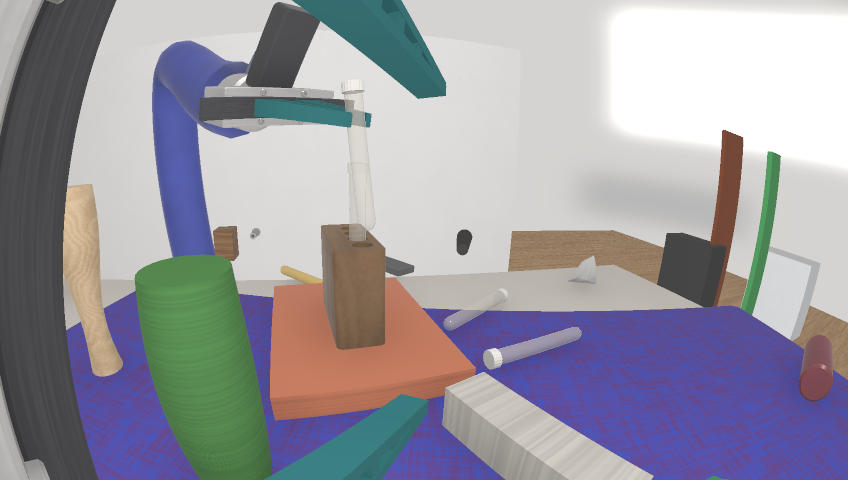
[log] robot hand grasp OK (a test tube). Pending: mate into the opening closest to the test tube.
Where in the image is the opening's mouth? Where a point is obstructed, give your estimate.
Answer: [362, 244]
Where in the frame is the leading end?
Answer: [367, 230]
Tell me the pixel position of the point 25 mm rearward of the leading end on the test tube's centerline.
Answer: [362, 187]
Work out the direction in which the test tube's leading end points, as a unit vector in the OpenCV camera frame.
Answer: [0.09, 0.96, 0.25]
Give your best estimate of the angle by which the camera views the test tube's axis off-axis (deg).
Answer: 78
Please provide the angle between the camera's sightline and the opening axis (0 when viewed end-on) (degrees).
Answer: 76
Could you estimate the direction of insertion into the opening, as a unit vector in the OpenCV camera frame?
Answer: [-0.04, 0.97, 0.23]
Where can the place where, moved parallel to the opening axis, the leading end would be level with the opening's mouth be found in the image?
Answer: [367, 246]
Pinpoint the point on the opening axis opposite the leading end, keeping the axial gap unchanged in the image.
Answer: [362, 229]
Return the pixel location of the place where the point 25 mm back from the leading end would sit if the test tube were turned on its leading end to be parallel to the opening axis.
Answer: [368, 187]
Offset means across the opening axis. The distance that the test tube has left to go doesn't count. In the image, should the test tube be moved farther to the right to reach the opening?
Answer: No
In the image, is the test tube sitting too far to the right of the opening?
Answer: Yes
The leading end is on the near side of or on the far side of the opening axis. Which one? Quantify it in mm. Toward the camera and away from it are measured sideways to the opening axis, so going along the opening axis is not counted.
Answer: Unclear from this view: probably between 6.0 mm to the near side and 5.0 mm to the far side. A closer look or another angle would help.
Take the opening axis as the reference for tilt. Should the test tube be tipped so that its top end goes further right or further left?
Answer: right
